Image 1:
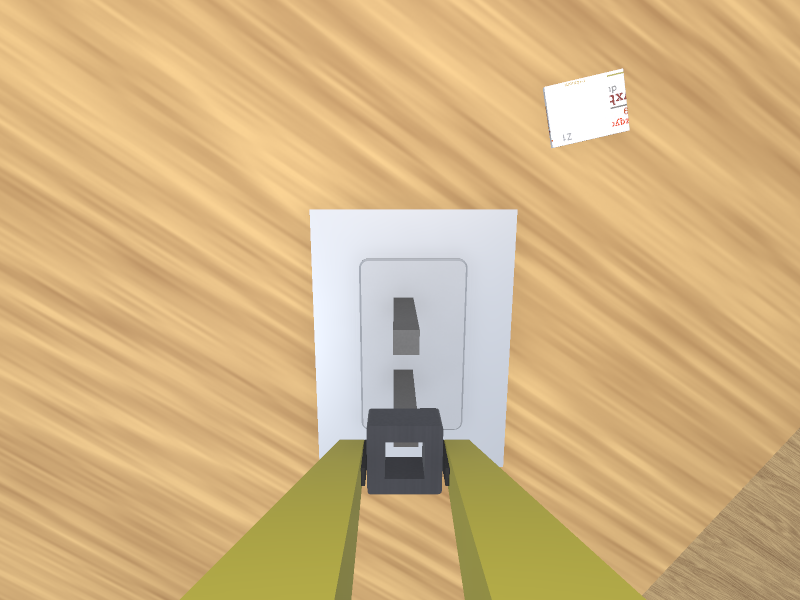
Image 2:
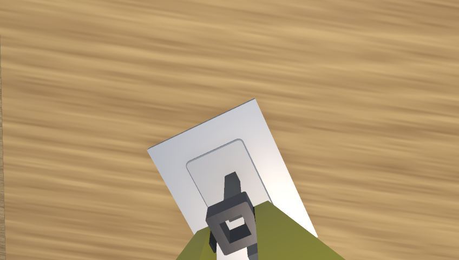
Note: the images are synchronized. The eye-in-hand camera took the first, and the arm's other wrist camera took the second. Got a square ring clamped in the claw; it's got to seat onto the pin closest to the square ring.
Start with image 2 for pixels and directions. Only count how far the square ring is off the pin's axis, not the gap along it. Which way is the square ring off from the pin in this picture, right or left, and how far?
Right, 0.9 mm
